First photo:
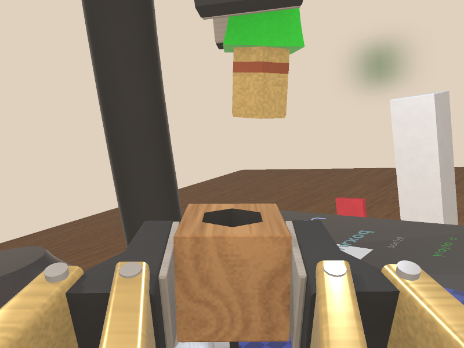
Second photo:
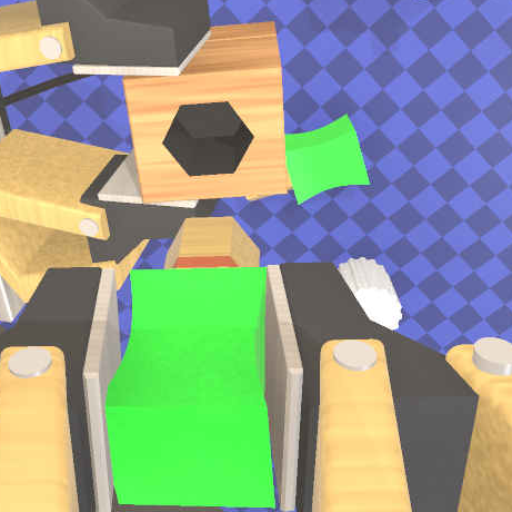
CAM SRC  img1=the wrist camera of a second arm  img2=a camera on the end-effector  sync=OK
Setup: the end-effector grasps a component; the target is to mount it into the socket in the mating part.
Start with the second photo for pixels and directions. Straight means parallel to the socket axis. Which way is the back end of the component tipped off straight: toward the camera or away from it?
The back end is tipped away from the camera.
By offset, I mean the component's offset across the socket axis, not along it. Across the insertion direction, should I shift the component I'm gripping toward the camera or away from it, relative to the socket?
I should shift it toward the camera.
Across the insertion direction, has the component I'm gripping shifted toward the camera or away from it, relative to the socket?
It has shifted away from the camera.
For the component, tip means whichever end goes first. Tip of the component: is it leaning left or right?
Right.
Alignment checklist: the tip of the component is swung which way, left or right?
right
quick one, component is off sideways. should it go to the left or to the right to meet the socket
to the left
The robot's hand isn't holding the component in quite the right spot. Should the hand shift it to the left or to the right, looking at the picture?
It should shift it to the left.
